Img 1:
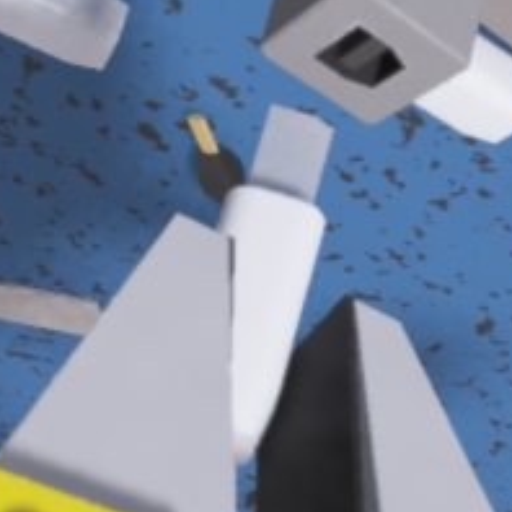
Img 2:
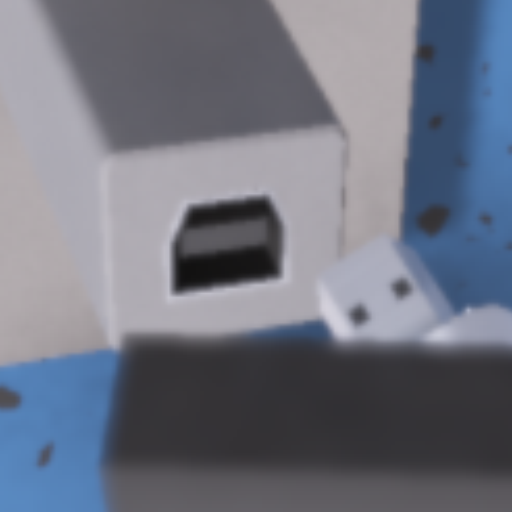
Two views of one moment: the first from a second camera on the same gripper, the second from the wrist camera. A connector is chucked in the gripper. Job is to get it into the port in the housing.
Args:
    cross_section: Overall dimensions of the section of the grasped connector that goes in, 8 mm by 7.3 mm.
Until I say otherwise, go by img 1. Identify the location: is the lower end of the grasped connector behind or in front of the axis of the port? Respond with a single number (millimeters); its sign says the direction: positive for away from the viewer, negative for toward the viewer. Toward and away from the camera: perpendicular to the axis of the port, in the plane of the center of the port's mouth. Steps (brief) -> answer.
Img 1: tip at [299, 130], port at [362, 59]
Img 2: tip at [370, 283], port at [228, 243]
Let g be the gap along the axis, d the offset away from img 1's camera, and s the offset to the right in img 1
s ≈ -4.8 mm
In img 1 it looks 9.1 mm out along the axis: 0.8 g + 0.6 d + 0.01 s = 9.1
In img 2 it looks 7.9 mm across the axis (right is positive): 0.99 d - 0.13 s = 7.9
Solving: g = 5.9 mm, d = 7.3 mm
So: +7.3
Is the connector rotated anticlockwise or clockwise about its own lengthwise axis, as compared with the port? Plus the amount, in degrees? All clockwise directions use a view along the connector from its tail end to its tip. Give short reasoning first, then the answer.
Across its tip, its midline runs from [268, 121] to [330, 140]
Matched to the port, that would run from [273, 114] to [324, 147]
So it's rolled about 29° anticlockwise
So: anticlockwise, 29°
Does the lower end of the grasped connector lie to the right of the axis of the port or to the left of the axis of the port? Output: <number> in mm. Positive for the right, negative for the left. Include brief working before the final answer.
Tip at [299, 130], port at [362, 59]
Gap along the axis ≈ 5.9 mm
Pushed straight in, it lands at [310, 87]
Its miss has a component of 43.4 px to the left
Scale that way ≈ 8.95 px/mm
Offset = 43.4 / 8.95 = 4.8 mm
So: -4.8
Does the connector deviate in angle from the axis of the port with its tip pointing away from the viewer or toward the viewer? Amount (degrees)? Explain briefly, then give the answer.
If it were straight, the connector would be seen about 56° from end-on
It's seen about 58° from end-on
Its tail end leans 58 - 56 = 2° away from the viewer, so its tip points toward the viewer
So: toward, 2°
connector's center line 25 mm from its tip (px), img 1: [242, 328]
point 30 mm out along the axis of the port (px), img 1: [303, 300]
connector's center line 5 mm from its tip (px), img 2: [396, 327]
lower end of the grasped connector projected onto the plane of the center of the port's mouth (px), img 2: [343, 234]
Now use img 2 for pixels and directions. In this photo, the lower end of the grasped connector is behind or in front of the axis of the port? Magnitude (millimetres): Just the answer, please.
behind, 4.1 mm
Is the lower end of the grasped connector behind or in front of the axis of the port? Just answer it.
behind
